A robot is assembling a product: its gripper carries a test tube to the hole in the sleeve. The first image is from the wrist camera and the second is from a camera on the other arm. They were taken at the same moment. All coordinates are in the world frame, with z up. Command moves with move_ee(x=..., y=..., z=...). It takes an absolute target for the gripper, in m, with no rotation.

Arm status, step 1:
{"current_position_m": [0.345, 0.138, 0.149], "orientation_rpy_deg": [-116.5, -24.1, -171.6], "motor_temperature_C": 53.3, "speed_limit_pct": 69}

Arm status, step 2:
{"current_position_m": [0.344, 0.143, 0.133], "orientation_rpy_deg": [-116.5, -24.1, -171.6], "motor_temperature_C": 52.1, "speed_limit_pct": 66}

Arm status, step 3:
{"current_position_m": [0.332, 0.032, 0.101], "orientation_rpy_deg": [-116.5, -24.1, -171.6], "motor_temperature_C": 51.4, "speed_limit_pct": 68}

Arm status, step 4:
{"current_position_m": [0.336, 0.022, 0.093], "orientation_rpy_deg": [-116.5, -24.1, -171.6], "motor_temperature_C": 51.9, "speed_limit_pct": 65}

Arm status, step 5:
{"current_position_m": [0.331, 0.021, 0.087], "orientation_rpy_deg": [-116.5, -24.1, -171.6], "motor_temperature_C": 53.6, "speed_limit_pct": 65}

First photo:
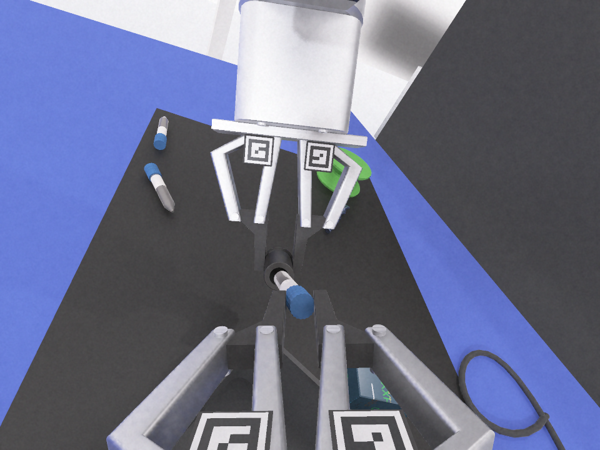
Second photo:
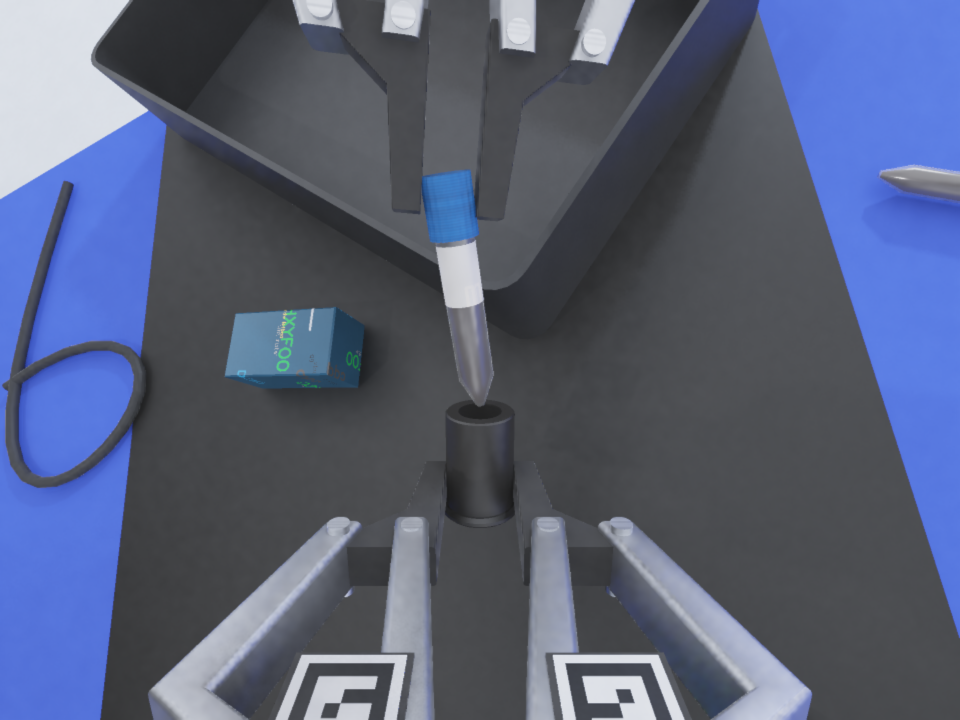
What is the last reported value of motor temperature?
53.6 C
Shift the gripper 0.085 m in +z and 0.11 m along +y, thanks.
move_ee(x=0.331, y=0.131, z=0.172)
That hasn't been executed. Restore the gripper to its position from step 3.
move_ee(x=0.332, y=0.032, z=0.101)
